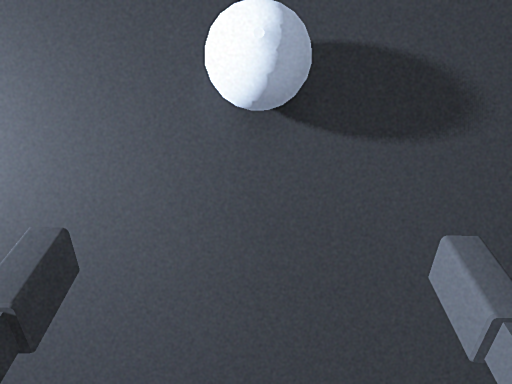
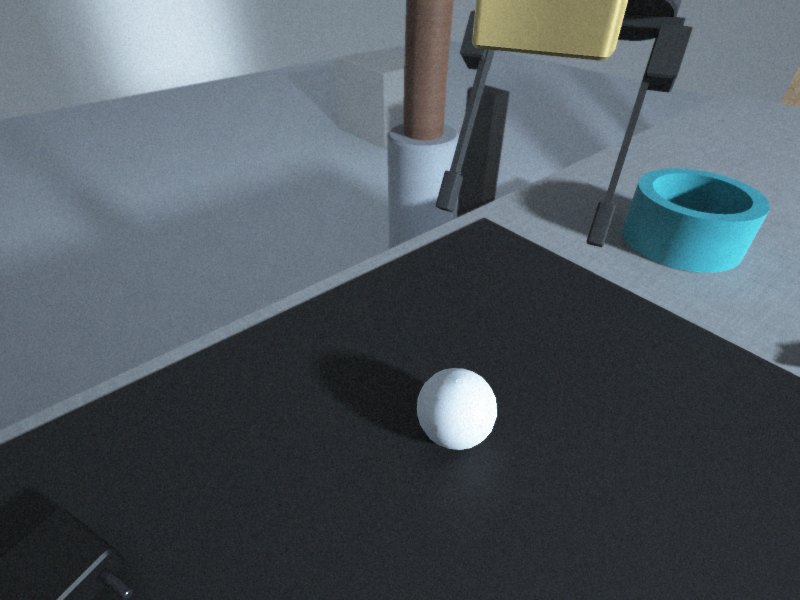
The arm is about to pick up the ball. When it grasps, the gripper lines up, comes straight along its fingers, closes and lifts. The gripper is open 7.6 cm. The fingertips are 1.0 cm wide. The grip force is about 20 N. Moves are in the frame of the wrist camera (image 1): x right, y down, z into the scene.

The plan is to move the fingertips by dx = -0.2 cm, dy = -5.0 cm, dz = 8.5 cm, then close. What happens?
A finger catches its edge, and pushes it aside.

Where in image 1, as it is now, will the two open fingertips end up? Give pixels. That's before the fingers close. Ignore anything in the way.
(159, 104) and (339, 107)
